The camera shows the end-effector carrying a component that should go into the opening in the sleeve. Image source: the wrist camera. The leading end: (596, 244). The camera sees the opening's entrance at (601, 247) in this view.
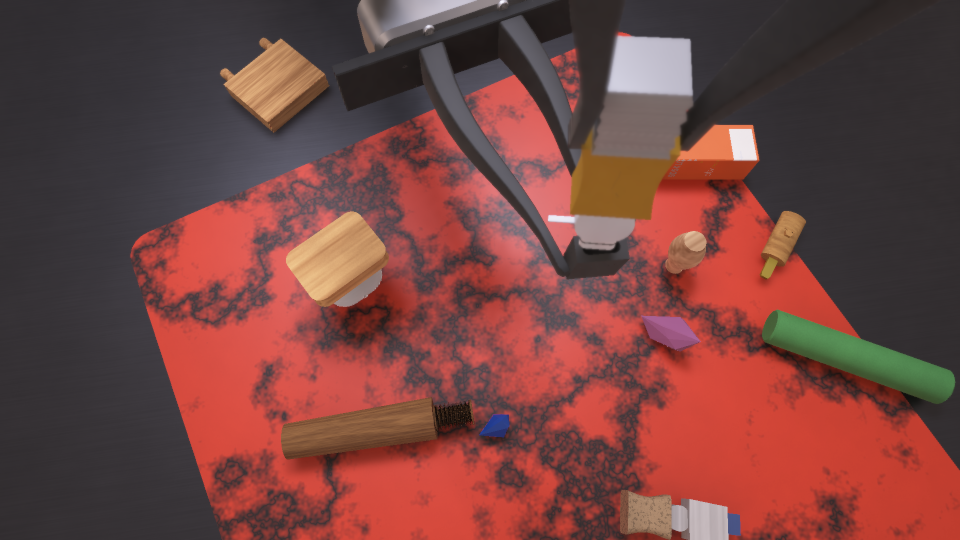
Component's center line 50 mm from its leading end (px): (621, 161)
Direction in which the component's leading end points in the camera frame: [0.05, 0.39, 0.92]
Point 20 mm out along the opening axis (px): (614, 228)
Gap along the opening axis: 2.7 mm
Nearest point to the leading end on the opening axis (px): (603, 245)
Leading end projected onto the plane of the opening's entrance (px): (595, 246)

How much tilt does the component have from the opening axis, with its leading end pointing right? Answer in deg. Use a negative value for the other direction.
+4

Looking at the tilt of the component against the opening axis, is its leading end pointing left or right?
Right

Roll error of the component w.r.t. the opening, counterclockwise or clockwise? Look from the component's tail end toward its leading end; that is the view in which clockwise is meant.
Clockwise

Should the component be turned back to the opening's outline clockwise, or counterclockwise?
counterclockwise

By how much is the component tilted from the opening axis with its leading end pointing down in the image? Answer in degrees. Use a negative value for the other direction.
+9

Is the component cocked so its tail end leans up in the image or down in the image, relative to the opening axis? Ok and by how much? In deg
Up, 9°

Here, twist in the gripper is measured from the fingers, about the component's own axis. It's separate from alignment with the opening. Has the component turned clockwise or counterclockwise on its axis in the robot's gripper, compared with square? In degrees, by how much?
Clockwise, 5°
